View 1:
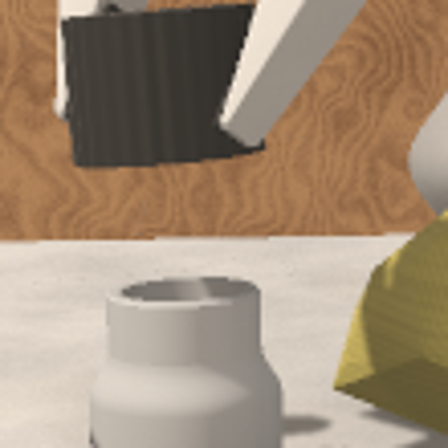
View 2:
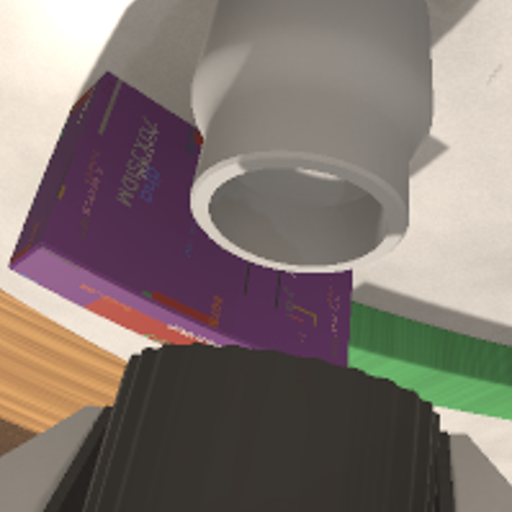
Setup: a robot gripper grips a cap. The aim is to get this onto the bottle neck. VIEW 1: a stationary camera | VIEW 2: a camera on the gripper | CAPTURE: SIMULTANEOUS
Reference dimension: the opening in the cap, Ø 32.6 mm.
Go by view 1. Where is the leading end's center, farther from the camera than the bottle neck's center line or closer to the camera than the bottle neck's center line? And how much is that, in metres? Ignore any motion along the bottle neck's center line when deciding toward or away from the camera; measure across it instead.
0.002 m closer
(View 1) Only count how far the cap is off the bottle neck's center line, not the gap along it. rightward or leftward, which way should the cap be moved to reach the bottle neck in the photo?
rightward
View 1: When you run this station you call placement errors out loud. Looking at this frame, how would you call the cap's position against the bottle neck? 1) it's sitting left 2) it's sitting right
1
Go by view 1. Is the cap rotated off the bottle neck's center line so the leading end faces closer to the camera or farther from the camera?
closer
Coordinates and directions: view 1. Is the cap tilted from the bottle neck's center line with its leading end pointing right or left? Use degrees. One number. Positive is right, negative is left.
+3
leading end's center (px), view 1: (169, 156)
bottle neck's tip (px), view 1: (183, 289)
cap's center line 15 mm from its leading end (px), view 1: (163, 81)
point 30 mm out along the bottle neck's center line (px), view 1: (178, 140)
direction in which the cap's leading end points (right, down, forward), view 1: [0.08, 1.00, 0.02]
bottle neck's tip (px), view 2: (298, 221)
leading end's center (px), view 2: (280, 407)
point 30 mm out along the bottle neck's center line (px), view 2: (275, 423)
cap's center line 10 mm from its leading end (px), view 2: (267, 481)
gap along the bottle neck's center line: 0.027 m
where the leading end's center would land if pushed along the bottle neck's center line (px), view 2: (299, 232)
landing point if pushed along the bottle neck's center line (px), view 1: (173, 291)
